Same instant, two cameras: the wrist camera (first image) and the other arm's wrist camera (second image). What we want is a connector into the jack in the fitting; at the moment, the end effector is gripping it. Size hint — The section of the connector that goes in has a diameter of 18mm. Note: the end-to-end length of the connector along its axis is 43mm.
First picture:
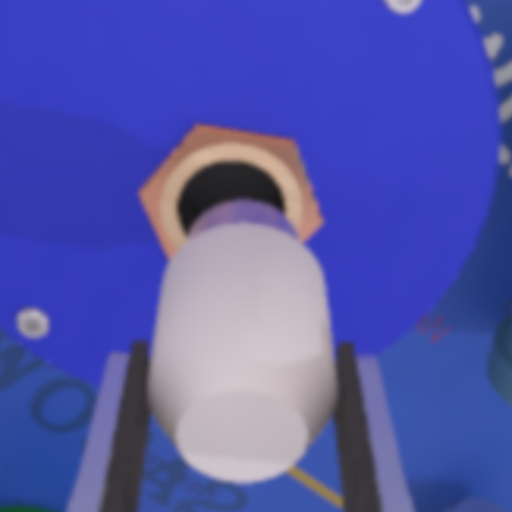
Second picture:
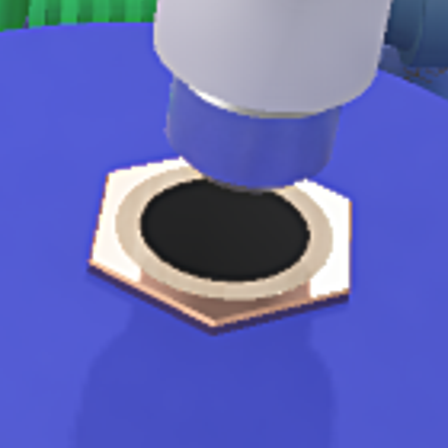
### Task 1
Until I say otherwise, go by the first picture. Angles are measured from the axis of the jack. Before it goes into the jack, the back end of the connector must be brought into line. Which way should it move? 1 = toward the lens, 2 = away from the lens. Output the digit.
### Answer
1
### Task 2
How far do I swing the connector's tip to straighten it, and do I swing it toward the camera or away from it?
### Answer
3°, away from the camera
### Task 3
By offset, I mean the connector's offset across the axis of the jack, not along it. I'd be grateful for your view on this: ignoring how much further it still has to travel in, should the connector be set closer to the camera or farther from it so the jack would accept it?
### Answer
closer
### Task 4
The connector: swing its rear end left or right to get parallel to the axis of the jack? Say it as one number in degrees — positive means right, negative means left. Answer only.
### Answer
+1
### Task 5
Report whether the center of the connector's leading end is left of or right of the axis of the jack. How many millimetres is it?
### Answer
Right, 2.1 mm
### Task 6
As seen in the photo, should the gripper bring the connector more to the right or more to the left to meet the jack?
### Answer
It should bring it more to the left.
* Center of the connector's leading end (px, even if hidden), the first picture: (244, 242)
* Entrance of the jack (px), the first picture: (231, 210)
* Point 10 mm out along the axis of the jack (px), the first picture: (230, 239)
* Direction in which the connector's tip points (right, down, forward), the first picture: [0.01, -0.50, 0.87]
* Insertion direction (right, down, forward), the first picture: [0.00, -0.46, 0.89]
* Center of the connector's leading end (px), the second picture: (245, 157)
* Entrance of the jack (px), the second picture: (225, 228)
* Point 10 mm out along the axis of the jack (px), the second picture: (234, 152)
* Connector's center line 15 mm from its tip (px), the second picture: (267, 39)
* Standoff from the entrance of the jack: 8.0 mm
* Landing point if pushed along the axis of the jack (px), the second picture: (238, 217)
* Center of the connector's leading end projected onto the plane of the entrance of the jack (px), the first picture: (243, 219)
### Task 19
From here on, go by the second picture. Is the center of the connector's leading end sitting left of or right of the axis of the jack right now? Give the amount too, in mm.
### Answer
Right, 1.3 mm
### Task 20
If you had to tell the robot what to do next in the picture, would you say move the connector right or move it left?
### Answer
I'd say move it left.
